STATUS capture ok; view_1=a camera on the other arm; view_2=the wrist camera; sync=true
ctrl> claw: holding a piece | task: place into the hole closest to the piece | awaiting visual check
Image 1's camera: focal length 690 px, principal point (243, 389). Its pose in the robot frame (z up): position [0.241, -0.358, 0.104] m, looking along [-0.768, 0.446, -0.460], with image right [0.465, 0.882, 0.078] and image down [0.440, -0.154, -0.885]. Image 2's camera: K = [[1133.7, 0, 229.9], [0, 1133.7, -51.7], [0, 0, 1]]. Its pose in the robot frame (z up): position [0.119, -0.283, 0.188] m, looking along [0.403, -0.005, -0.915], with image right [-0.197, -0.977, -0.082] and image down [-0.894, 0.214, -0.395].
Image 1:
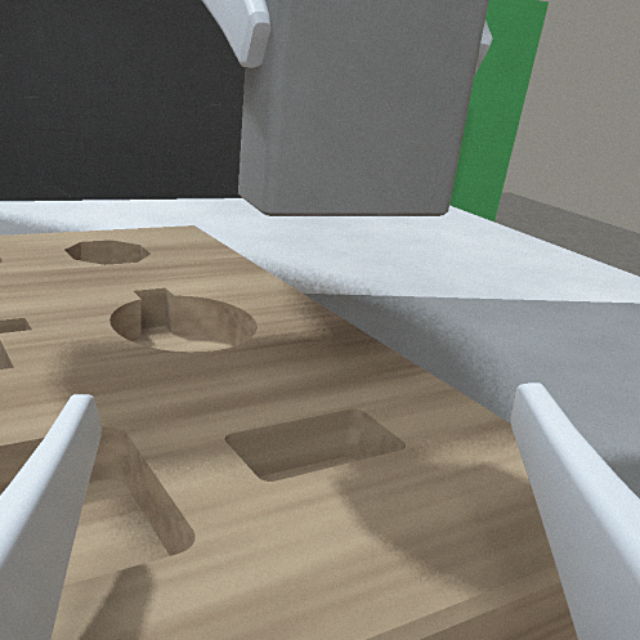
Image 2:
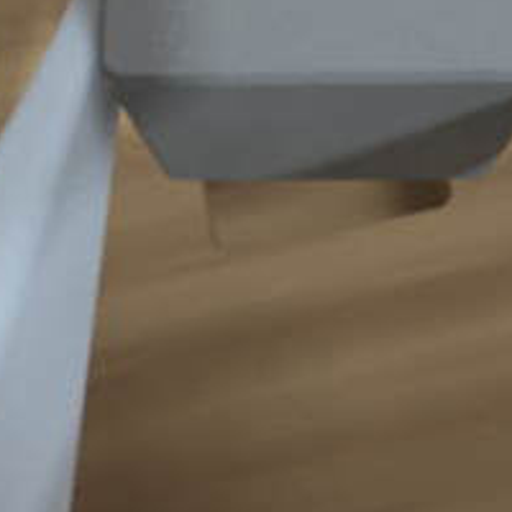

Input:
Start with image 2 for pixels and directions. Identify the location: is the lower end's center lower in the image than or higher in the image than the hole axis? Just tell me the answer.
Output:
Lower

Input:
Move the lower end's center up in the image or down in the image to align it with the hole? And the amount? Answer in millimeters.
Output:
Up, 2.6 mm

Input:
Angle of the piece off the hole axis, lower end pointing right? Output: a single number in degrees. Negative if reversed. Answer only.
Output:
-1

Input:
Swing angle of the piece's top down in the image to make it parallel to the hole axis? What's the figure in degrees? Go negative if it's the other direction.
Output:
-1

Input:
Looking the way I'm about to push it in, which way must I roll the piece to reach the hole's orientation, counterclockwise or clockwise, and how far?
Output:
Counterclockwise, 12°.

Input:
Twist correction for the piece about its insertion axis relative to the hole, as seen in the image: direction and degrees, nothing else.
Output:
counterclockwise 12°

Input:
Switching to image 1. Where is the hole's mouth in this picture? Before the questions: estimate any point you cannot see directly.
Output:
(316, 441)

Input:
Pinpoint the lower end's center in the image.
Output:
(341, 205)

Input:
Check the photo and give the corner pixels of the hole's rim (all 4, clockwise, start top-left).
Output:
(220, 435), (358, 407), (411, 447), (263, 484)

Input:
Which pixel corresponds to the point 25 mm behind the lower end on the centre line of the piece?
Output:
(362, 33)

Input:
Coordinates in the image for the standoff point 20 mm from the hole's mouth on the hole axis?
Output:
(330, 345)

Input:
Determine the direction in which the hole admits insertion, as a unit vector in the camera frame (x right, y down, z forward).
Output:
[-0.08, 0.88, 0.46]

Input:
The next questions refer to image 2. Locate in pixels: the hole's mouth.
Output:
(321, 169)

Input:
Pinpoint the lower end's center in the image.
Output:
(323, 99)

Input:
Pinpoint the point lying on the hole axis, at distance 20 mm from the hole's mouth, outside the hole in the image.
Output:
(319, 132)

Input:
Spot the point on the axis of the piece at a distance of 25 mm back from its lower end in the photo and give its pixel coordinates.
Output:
(325, 16)

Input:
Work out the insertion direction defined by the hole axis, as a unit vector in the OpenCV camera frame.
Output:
[0.08, 0.39, 0.92]

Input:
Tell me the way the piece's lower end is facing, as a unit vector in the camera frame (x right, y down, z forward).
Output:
[0.07, 0.38, 0.92]

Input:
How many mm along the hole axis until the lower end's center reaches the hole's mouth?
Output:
43.8 mm

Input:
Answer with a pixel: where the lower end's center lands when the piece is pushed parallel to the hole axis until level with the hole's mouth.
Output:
(325, 189)

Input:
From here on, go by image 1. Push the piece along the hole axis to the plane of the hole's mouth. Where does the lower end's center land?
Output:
(308, 434)
